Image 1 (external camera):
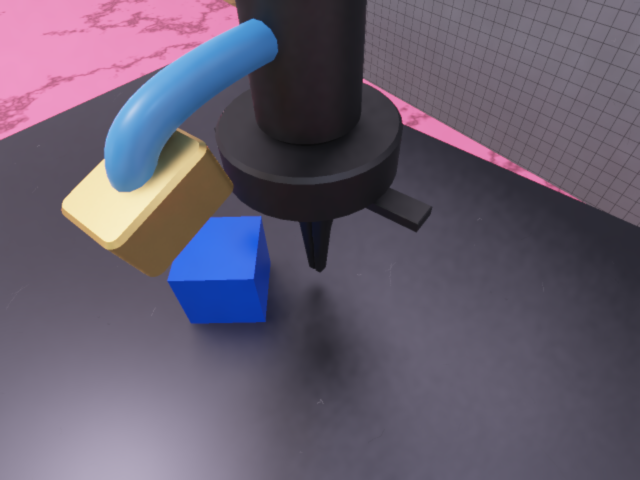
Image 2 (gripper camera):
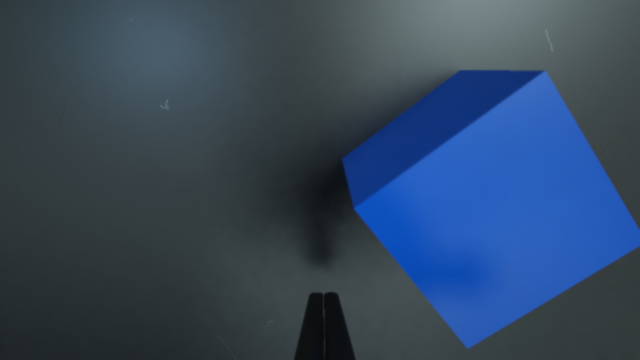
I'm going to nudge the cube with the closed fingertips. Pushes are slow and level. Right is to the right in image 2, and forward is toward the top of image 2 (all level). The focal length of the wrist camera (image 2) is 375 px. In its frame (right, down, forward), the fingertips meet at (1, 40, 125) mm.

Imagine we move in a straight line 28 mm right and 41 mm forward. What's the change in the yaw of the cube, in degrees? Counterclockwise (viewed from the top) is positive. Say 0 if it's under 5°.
-10
